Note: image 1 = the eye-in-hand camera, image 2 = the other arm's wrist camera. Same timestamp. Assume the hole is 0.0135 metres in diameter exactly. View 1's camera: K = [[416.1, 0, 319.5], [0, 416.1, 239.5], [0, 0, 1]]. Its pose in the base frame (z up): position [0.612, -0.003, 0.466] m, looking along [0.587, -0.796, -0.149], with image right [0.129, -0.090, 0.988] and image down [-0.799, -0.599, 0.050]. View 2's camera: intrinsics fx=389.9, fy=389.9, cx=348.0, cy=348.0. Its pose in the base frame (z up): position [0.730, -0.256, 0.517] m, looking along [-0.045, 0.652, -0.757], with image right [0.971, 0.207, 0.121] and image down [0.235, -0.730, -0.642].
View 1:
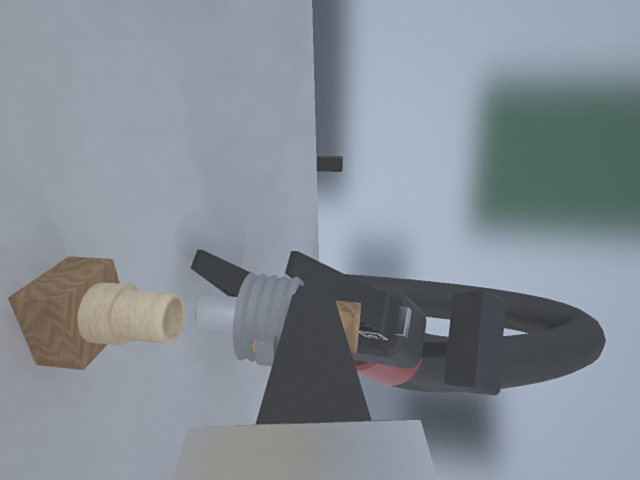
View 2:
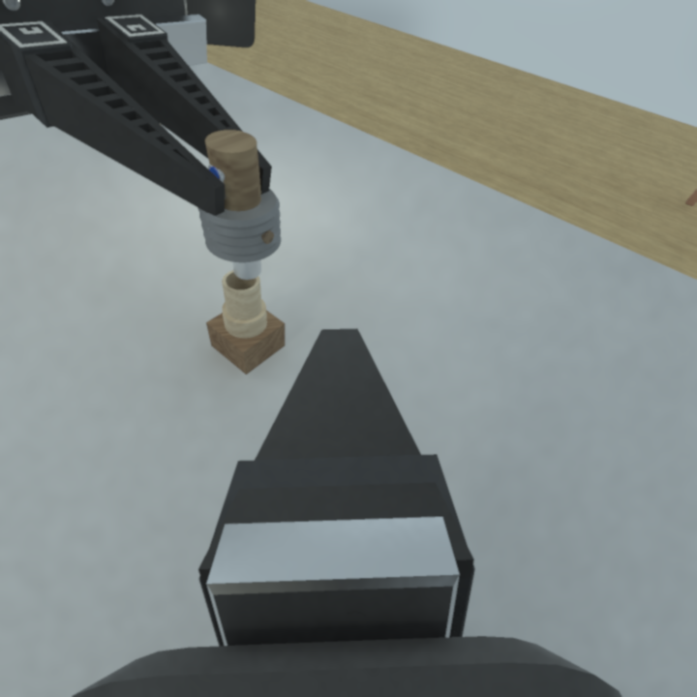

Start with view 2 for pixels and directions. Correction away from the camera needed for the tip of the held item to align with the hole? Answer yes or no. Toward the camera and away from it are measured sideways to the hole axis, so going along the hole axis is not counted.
Yes
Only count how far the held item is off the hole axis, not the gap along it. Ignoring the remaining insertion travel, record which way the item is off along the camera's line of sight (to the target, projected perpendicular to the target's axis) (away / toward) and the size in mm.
Toward, 4 mm
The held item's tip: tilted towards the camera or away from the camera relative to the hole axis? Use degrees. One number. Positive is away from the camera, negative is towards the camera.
1
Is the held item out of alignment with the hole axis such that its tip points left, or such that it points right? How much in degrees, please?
Right, 1 degree
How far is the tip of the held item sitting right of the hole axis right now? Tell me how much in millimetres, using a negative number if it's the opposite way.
3
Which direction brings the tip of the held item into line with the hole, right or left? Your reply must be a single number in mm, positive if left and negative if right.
3
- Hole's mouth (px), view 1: (173, 318)
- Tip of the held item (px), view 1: (202, 310)
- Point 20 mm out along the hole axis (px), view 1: (229, 323)
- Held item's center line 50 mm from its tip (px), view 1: (344, 326)
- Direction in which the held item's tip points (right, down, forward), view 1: [-0.99, -0.08, 0.14]
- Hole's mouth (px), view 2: (241, 280)
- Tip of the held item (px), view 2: (247, 270)
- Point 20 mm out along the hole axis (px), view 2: (236, 242)
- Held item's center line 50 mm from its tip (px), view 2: (233, 155)
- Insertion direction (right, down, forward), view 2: [-0.12, 0.64, 0.76]
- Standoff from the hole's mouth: 8 mm
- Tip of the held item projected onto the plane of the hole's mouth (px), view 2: (249, 285)
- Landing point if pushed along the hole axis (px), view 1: (180, 309)
